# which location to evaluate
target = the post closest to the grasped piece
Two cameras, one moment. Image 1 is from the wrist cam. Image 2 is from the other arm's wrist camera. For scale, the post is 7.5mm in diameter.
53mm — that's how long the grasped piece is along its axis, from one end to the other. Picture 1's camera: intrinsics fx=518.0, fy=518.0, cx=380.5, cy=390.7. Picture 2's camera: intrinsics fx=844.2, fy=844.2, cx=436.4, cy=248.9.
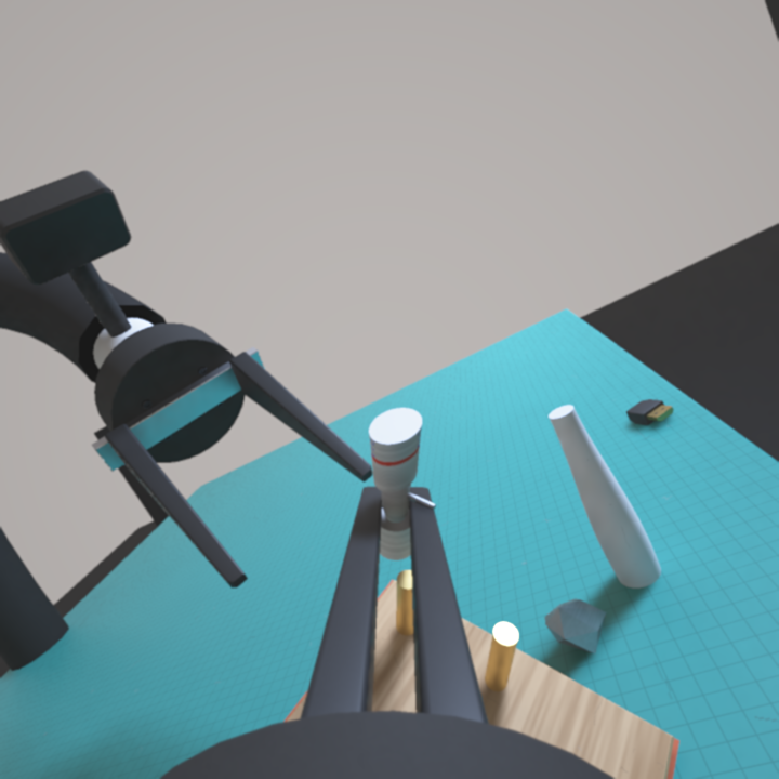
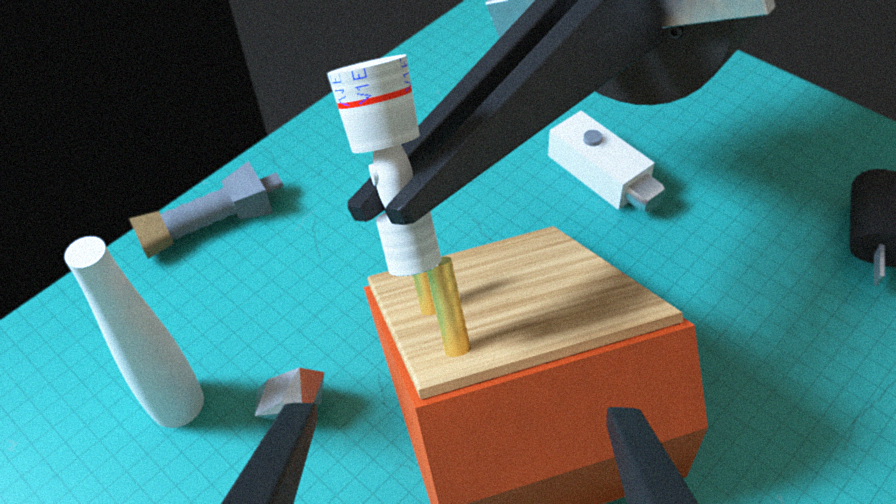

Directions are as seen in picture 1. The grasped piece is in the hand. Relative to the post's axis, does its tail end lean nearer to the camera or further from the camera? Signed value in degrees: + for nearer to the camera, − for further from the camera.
-1

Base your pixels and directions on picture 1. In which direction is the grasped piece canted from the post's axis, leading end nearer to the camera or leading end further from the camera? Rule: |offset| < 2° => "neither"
neither

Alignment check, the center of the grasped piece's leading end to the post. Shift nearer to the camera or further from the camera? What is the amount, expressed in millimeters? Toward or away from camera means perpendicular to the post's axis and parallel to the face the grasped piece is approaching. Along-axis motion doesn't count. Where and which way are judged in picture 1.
Nearer, 11 mm

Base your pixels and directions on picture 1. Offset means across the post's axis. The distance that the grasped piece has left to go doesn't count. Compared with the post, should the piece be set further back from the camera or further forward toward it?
Further forward

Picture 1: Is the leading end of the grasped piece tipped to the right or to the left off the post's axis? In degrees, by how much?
0°
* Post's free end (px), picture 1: (407, 579)
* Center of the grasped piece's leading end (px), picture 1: (395, 544)
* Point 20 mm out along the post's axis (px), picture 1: (408, 539)
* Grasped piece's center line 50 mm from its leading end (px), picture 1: (395, 431)
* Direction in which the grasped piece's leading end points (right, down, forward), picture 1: [0.01, 0.84, 0.54]
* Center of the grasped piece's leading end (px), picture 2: (415, 265)
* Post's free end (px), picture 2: (438, 261)
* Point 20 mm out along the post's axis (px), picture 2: (422, 191)
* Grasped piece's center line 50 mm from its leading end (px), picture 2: (369, 74)
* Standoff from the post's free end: 4 mm
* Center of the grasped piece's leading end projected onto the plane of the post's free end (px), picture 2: (418, 279)
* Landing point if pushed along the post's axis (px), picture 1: (395, 551)
